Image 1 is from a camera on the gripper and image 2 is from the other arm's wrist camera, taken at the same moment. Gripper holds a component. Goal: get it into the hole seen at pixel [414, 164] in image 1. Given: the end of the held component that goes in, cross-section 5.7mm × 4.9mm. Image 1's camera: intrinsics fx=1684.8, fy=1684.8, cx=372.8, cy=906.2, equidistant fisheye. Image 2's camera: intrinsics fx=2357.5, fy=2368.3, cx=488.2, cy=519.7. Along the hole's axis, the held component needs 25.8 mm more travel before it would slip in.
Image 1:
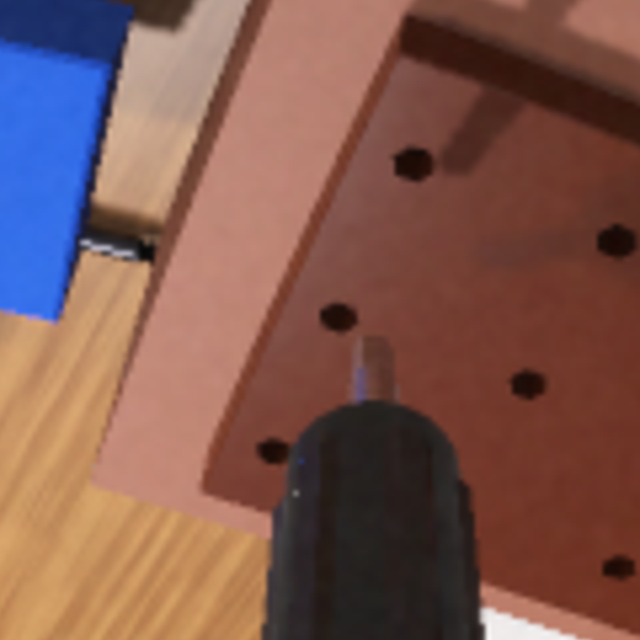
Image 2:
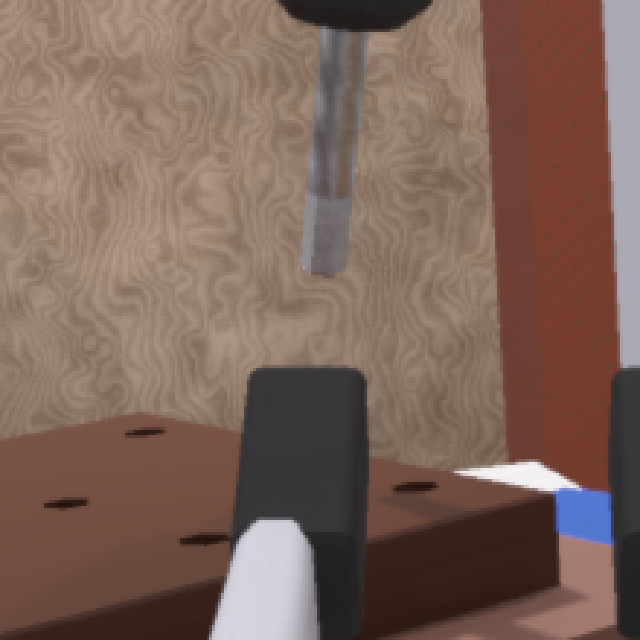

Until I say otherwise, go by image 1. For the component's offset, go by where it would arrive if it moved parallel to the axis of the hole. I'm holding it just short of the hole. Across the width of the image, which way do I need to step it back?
To the right.
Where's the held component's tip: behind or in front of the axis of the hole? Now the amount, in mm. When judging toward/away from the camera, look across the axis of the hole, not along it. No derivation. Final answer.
13.4 mm behind
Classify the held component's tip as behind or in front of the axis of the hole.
Behind
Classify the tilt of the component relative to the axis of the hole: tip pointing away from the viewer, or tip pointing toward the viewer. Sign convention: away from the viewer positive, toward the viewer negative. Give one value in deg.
14
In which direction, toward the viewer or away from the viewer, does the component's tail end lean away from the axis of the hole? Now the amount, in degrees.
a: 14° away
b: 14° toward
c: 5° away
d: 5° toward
b
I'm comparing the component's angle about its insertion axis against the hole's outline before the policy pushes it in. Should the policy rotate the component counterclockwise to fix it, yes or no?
No.
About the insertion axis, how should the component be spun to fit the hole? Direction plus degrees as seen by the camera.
CW 21°
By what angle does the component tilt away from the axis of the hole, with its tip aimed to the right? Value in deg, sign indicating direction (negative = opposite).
-3
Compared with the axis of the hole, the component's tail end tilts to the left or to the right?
Right
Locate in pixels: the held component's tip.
[373, 351]
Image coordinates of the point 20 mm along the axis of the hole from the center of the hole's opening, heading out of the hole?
[404, 247]
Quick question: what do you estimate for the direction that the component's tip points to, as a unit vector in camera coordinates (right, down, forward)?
[0.00, -0.70, 0.72]
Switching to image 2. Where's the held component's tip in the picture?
[322, 269]
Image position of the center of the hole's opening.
[415, 487]
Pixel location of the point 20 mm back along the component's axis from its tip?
[337, 110]
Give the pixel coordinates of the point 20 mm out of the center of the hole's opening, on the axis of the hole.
[403, 323]
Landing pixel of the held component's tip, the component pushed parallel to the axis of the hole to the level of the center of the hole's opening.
[338, 475]
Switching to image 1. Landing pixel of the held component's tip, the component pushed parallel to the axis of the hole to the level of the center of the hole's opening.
[388, 239]
